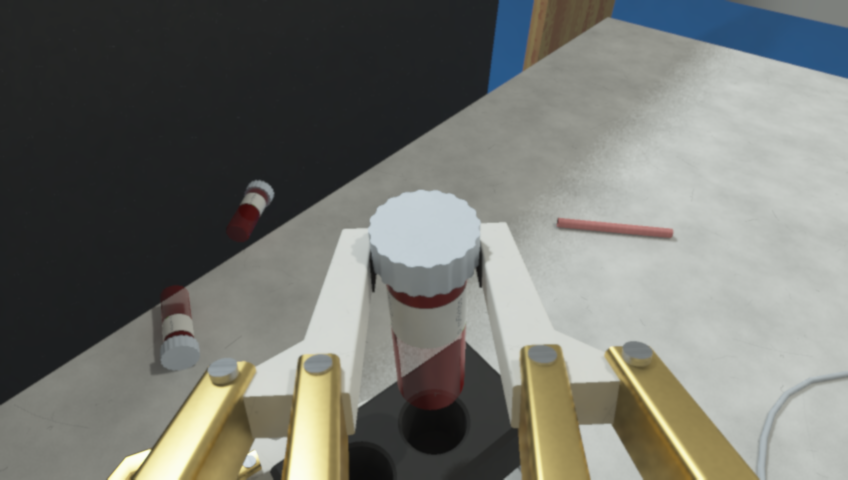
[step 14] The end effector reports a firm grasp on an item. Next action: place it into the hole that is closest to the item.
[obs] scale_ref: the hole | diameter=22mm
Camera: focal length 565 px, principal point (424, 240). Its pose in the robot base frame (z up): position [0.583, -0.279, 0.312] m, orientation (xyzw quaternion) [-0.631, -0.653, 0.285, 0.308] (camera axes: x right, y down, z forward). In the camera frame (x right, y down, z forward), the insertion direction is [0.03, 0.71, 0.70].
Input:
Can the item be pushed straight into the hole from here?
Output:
Yes. It's lined up and straight, so push it straight in.

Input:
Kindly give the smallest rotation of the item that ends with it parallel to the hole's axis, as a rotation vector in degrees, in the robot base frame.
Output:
[0, 0, 0]
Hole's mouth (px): (434, 421)
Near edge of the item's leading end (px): (431, 408)
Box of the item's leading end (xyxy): [401, 355, 460, 408]
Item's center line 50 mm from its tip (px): (426, 269)
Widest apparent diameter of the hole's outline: 66 px
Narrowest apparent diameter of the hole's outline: 61 px
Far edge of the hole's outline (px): (432, 392)
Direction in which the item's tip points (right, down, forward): [0.03, 0.71, 0.70]
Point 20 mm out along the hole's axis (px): (432, 389)
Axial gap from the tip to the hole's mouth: 24.8 mm
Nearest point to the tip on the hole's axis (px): (432, 381)
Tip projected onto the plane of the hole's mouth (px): (432, 421)
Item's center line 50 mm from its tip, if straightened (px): (426, 269)
